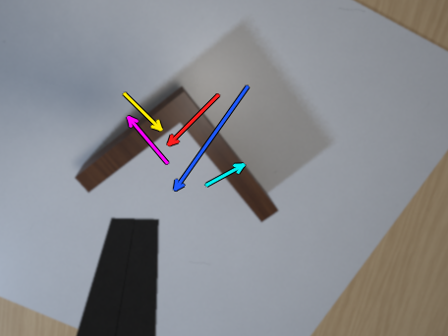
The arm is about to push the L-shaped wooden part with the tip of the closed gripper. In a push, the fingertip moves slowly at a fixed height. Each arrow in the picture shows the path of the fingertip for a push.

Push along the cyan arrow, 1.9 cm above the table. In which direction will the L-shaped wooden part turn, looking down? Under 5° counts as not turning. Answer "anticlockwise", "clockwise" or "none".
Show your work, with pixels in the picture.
The push goes from (206, 184) to (243, 165).
In the picture, it goes mostly right.
The center of mass is at (181, 149).
The push's line passes below the center of mass.
Pushing right, below the center of mass, turns it counterclockwise.
Answer: anticlockwise
